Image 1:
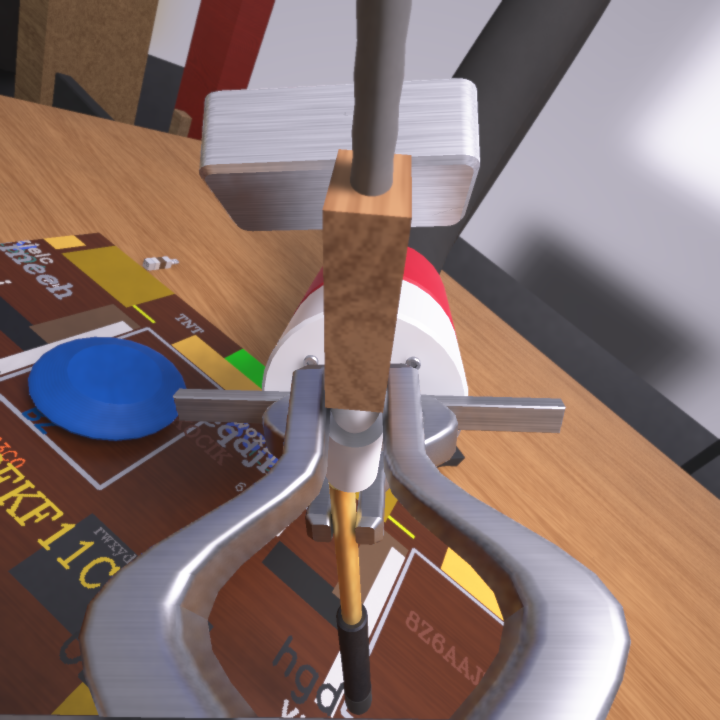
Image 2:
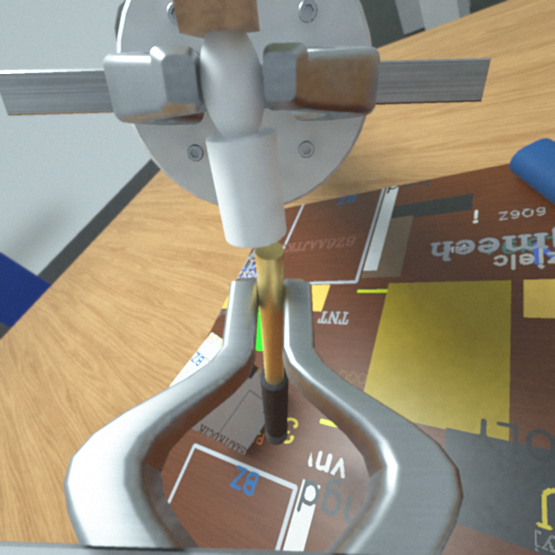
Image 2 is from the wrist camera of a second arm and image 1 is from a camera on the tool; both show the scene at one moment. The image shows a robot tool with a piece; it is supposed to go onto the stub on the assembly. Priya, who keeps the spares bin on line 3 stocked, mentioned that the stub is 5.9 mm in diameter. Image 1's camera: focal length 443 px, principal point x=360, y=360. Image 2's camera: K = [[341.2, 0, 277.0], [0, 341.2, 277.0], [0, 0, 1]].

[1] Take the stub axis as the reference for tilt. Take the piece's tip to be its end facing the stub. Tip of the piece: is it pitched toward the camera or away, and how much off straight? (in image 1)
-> Away, 16°
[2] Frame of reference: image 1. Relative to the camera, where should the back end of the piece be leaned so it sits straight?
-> Away from the camera
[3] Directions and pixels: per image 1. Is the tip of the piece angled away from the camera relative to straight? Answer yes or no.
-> yes
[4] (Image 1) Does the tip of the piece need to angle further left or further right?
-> Further right
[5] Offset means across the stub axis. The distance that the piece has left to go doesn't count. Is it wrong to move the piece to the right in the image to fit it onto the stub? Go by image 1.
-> Yes
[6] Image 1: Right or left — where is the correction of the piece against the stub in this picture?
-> Left
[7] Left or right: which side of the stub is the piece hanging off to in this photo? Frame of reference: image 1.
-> right
